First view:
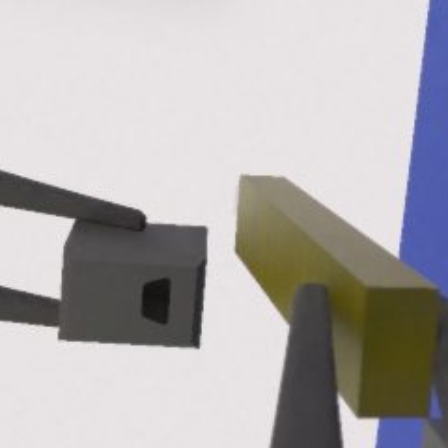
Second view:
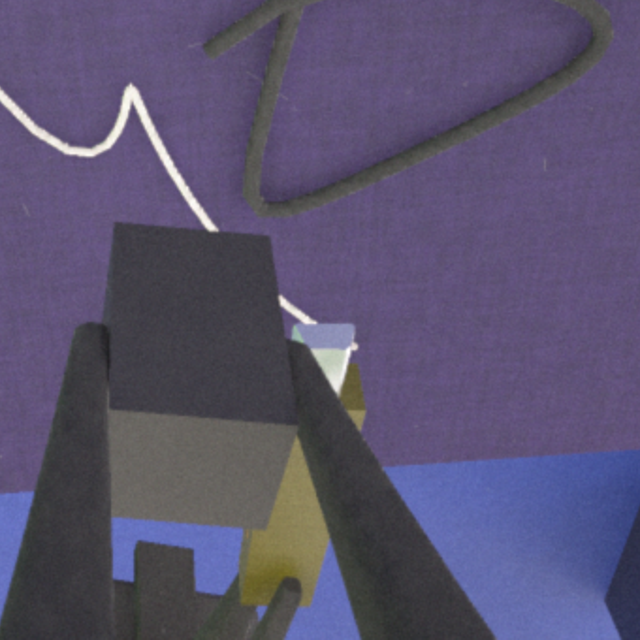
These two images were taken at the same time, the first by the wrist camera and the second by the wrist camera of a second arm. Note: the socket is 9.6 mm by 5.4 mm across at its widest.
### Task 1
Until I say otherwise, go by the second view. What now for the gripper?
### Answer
Tilt the held piece's rear end 4° left and 9° towards the camera, pivoting on its leading end. Move the held piece 17 mm left and 21 mm towards the camera. Then slide it straight in.
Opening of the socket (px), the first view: (155, 300)
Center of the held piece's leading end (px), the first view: (245, 200)
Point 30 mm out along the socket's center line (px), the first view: (145, 370)
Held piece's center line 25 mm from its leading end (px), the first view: (273, 228)
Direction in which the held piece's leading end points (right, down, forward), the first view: [-0.20, -0.04, 0.98]
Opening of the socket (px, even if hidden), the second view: (177, 397)
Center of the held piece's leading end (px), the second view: (326, 336)
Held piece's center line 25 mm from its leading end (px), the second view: (307, 427)
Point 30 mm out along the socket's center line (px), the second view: (150, 531)
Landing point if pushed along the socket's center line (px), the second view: (331, 320)
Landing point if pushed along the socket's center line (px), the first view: (245, 195)
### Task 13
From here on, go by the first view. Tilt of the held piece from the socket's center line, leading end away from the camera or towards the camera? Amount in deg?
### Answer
6° away
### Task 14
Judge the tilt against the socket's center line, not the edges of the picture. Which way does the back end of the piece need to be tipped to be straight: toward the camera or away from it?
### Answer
The back end needs to be tipped away from the camera.
